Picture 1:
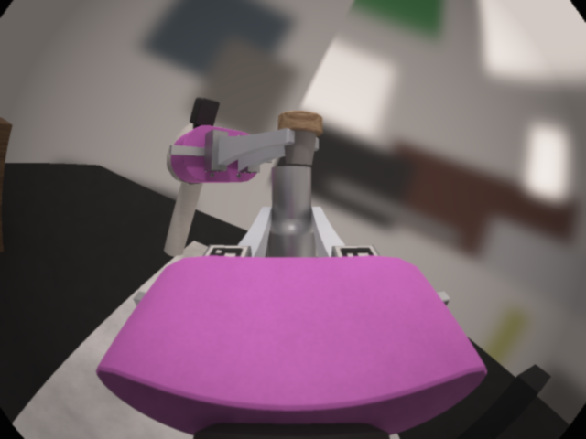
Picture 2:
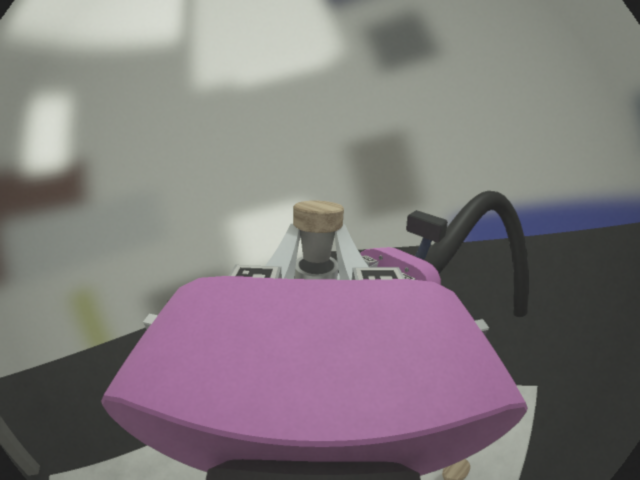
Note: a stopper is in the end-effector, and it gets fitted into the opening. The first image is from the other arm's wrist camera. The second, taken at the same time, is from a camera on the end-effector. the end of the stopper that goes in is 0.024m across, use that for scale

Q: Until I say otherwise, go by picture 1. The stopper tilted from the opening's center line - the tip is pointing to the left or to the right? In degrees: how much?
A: left, 2°
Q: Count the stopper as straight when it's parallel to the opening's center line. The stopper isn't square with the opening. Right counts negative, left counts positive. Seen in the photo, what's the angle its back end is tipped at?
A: -2°
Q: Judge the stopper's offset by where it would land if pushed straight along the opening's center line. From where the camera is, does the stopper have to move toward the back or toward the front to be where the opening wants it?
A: back
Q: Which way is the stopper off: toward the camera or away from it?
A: Toward the camera, 4.4 mm.
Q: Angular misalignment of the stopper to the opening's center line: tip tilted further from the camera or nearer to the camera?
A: further
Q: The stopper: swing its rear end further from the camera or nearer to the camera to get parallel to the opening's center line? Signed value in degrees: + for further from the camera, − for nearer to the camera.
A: 3
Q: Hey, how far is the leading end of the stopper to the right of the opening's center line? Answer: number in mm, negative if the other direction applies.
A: 5.5
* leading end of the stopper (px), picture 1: [298, 164]
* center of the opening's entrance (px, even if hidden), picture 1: [291, 168]
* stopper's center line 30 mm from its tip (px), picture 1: [300, 125]
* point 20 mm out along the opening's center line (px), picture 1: [291, 142]
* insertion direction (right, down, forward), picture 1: [0.00, 0.99, 0.12]
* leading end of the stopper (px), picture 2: [316, 256]
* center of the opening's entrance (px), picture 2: [316, 264]
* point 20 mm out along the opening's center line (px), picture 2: [317, 237]
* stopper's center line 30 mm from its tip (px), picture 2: [318, 215]
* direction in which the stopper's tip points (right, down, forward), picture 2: [-0.04, 0.94, 0.33]
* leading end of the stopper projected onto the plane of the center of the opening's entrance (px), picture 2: [316, 259]
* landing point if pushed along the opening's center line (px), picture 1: [298, 167]
